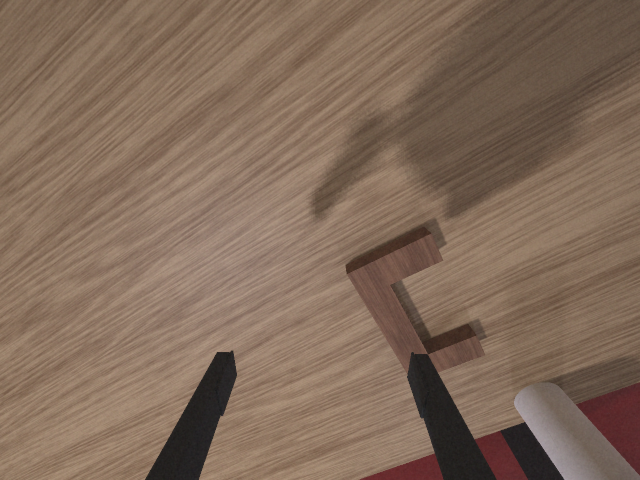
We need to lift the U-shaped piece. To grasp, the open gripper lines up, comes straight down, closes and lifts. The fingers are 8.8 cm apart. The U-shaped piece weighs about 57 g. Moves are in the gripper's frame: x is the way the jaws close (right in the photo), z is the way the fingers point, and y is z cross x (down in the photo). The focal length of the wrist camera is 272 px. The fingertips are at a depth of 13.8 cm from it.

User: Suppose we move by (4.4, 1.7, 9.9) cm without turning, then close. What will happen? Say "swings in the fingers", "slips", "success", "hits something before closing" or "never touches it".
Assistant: success
